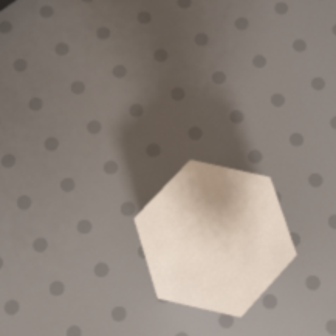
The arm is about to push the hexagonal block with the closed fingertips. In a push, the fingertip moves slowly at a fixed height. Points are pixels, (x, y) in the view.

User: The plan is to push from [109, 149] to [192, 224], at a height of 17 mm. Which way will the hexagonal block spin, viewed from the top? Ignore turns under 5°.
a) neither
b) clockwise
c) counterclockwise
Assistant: a
